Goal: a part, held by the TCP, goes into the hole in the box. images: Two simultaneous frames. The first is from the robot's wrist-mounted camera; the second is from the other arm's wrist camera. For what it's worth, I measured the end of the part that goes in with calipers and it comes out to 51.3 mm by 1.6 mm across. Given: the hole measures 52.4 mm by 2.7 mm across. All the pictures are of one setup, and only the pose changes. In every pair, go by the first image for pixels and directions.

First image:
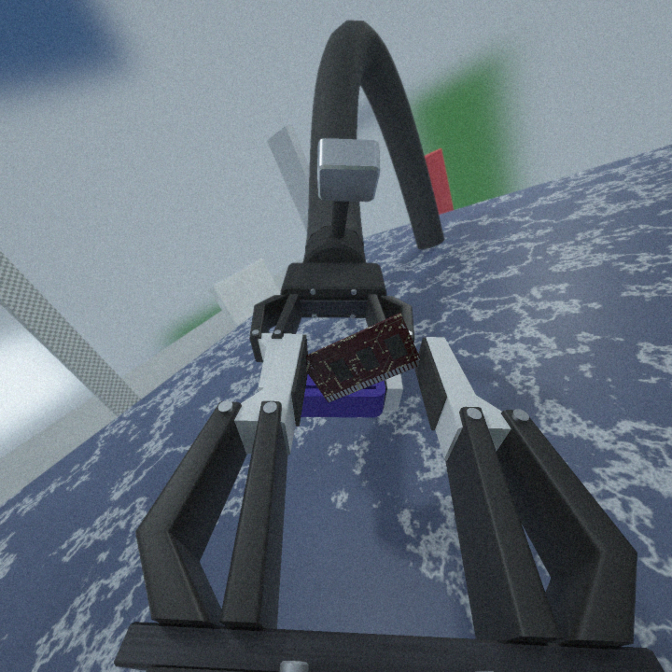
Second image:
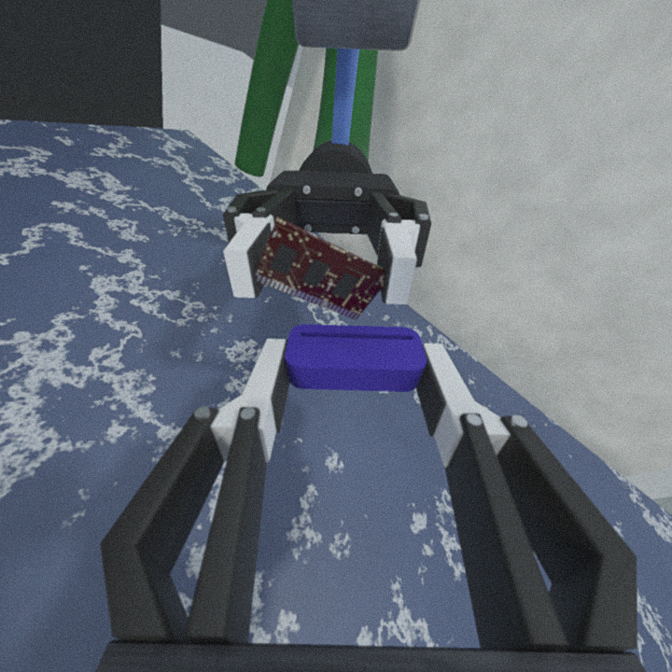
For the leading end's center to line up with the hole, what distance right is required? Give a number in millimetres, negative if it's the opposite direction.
-24

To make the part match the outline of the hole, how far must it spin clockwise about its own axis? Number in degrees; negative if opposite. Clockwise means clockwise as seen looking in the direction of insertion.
3

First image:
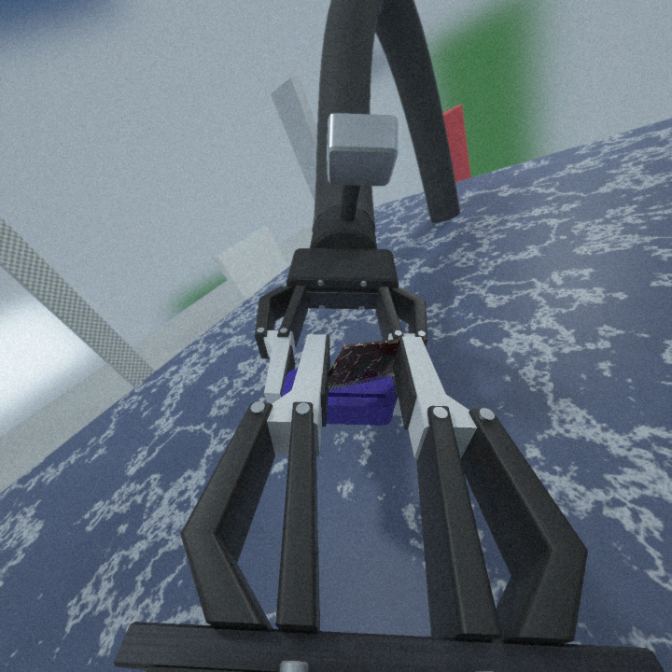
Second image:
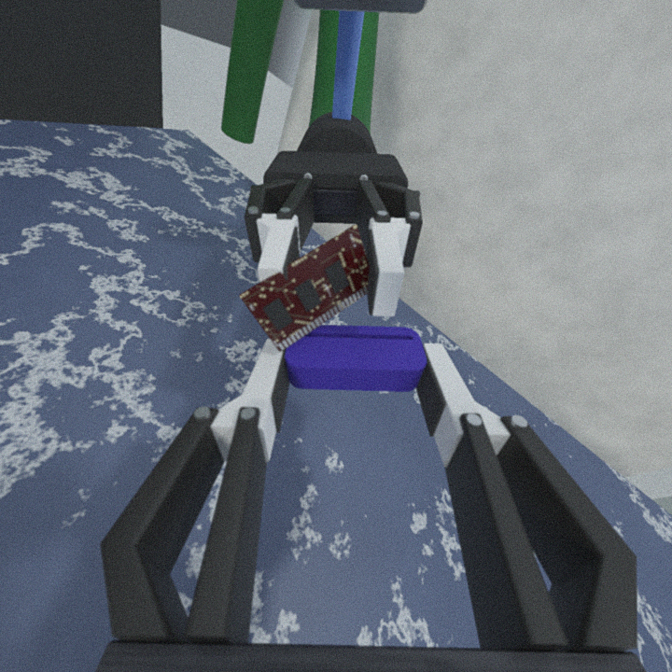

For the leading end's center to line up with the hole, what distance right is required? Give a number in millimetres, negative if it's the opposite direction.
-13

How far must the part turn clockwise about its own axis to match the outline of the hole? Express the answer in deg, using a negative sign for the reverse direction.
31

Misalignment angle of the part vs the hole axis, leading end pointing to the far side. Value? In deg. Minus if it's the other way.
1
